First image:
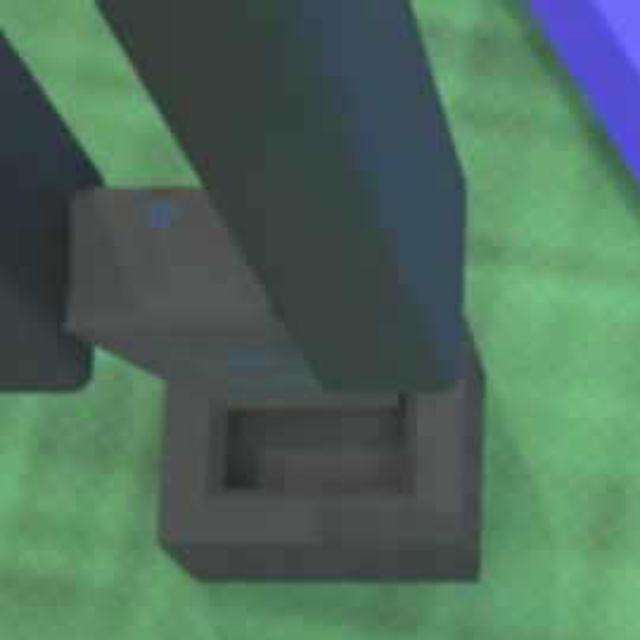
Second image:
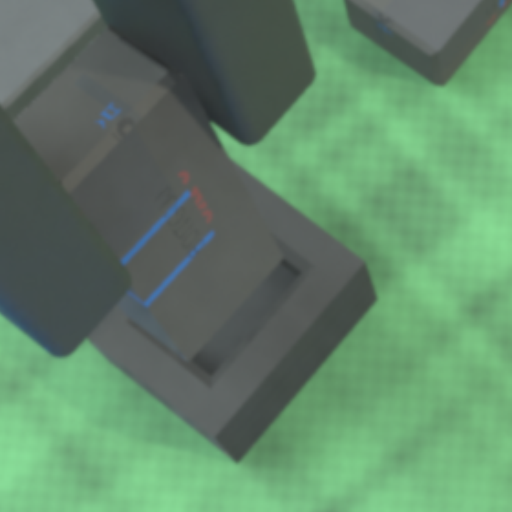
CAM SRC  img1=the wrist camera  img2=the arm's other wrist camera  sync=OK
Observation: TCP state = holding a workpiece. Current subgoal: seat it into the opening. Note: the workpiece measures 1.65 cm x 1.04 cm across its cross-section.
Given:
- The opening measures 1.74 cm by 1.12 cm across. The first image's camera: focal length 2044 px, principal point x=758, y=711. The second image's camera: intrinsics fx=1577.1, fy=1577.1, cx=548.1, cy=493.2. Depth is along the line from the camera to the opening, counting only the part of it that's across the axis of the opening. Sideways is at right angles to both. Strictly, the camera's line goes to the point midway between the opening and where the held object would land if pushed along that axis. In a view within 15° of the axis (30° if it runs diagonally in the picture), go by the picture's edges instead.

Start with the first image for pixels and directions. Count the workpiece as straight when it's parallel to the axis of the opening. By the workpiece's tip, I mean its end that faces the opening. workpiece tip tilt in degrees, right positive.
8

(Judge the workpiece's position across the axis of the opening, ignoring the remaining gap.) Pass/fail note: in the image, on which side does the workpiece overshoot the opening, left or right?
Right

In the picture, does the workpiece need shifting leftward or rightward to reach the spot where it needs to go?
It needs shifting leftward.

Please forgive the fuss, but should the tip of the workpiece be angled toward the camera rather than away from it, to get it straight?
Yes

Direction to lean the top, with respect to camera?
Away from the camera.

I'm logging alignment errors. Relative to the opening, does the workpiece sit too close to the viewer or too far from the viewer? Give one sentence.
It sits too far from the viewer.
